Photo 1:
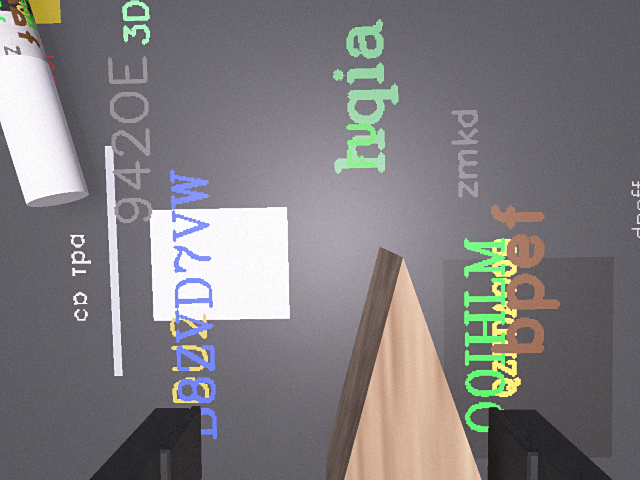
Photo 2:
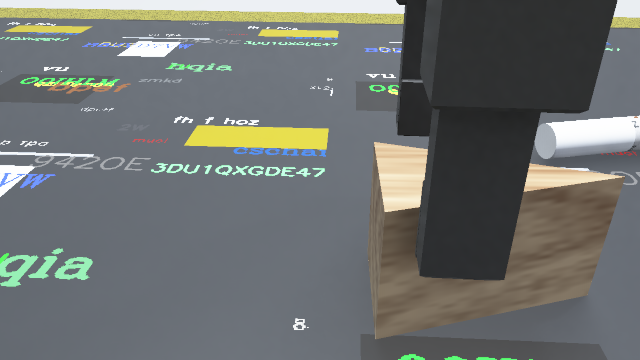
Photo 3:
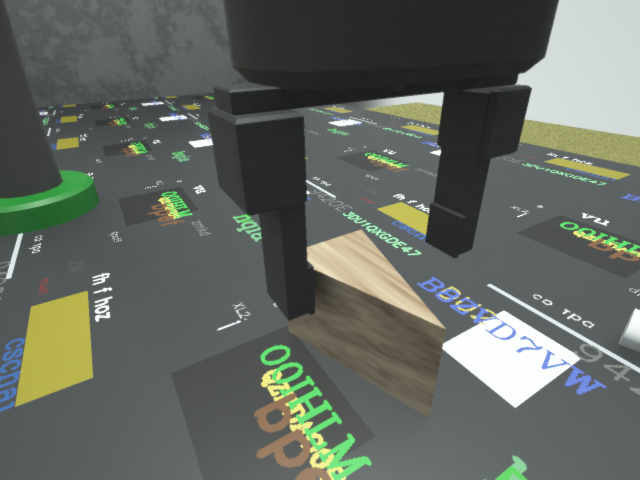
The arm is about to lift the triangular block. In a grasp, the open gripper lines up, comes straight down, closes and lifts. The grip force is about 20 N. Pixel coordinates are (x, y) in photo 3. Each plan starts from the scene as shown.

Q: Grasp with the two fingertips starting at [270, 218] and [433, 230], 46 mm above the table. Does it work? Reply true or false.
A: false

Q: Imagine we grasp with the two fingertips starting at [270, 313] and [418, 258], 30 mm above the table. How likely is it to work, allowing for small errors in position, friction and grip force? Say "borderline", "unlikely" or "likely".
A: likely

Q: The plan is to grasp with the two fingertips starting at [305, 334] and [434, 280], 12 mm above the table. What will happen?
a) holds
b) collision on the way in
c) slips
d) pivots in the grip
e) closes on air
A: a
